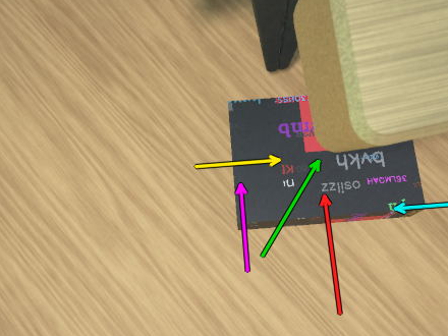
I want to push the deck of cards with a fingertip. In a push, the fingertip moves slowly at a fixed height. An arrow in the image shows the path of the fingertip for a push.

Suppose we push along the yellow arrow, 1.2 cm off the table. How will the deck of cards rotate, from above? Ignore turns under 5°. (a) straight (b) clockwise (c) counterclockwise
a
